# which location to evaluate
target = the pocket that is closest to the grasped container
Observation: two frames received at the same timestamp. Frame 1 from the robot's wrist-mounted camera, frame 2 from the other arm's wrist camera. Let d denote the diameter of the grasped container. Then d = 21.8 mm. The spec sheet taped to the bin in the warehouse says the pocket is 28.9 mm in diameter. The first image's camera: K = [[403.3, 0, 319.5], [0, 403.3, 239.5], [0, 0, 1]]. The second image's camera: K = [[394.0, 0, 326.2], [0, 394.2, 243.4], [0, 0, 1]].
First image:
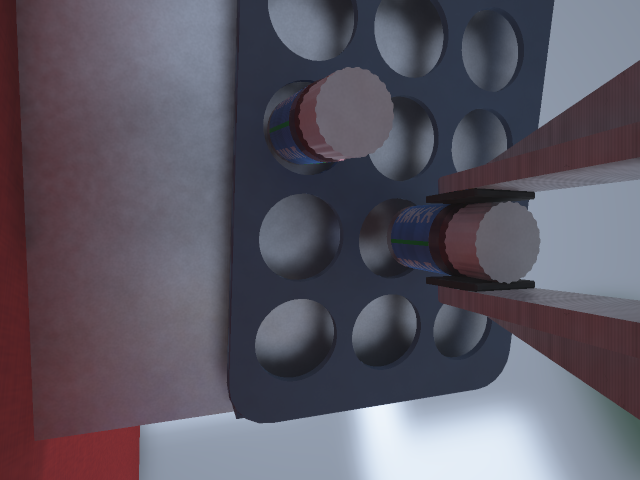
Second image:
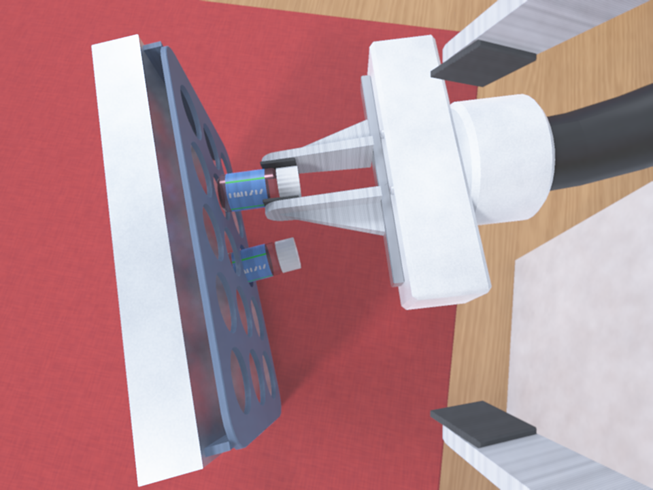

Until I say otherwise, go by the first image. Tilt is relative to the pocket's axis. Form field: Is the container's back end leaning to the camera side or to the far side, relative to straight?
The back end leans 3° to the camera side.

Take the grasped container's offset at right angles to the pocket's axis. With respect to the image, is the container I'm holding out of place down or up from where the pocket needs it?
up

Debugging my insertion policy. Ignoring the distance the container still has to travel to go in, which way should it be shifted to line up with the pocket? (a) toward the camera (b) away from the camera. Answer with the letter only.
a

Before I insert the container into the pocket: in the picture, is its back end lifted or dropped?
Lifted

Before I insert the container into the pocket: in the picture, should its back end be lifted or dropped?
Dropped

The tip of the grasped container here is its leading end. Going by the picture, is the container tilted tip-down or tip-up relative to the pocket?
tip-down
